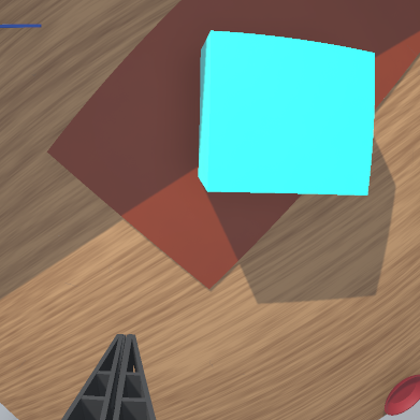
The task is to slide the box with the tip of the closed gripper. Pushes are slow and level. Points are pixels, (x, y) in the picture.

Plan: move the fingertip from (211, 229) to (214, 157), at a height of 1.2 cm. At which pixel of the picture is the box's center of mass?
(283, 116)

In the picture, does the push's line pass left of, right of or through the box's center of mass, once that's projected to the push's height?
Left of it

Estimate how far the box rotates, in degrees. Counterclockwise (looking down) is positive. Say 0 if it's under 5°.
-12
